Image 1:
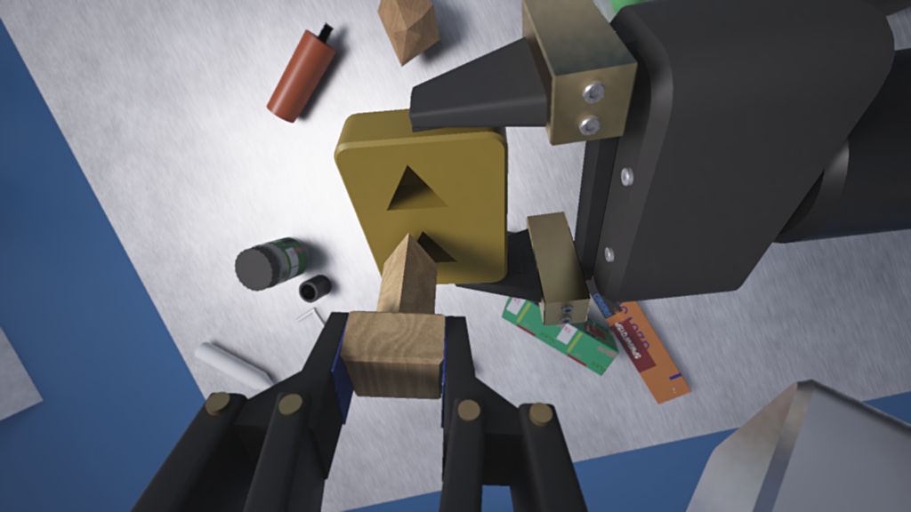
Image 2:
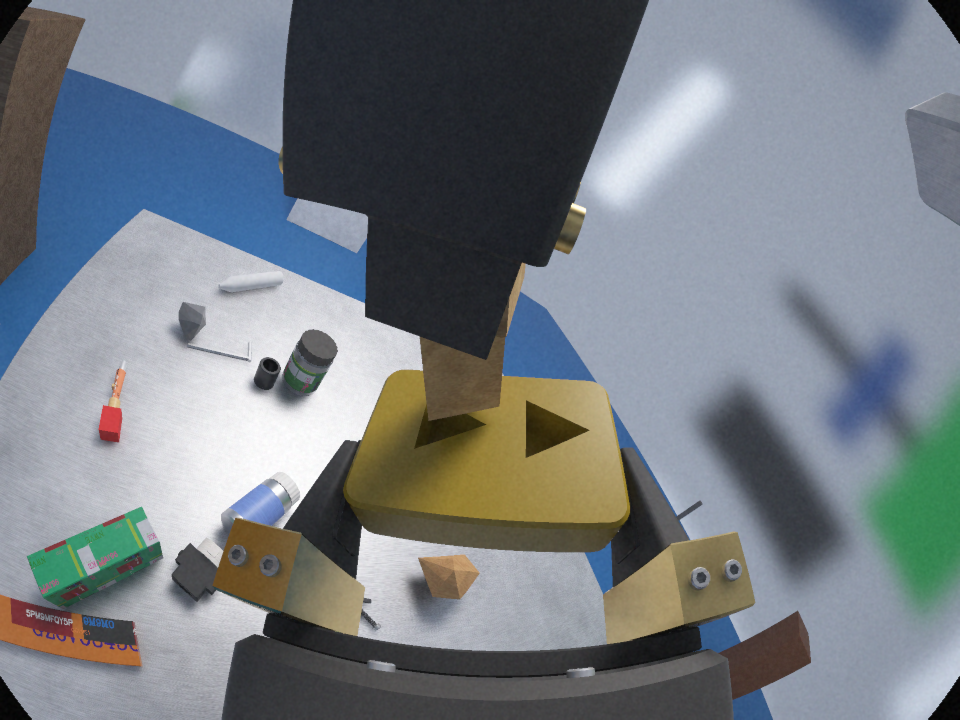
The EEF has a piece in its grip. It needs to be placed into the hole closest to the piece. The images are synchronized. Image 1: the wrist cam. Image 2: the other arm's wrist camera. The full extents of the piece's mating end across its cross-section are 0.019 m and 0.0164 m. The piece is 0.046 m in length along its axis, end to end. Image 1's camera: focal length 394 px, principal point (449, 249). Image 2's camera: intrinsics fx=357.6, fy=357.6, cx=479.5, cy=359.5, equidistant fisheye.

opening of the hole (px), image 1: (427, 252)
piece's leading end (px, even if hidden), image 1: (410, 252)
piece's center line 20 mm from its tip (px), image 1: (404, 300)
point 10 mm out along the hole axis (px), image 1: (426, 275)
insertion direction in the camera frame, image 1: [0.02, -0.77, 0.64]
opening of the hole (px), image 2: (443, 421)
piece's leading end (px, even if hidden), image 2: (459, 401)
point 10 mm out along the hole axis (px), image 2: (440, 394)
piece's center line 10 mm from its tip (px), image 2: (458, 373)
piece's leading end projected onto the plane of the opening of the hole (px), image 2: (459, 407)
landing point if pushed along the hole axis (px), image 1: (411, 246)
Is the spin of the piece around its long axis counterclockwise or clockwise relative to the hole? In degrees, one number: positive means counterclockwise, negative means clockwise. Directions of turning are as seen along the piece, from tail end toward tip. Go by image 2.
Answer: -8
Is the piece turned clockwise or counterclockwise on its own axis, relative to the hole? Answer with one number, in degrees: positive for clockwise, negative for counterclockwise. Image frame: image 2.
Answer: 8
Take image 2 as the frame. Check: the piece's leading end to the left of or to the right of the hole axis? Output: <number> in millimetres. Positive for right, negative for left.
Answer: 5
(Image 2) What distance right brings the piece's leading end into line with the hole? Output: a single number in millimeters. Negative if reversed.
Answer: -5
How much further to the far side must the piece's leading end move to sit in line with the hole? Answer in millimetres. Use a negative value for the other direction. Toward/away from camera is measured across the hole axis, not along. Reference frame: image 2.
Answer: -4
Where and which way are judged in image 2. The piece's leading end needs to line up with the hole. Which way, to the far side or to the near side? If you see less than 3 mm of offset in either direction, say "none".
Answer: near side
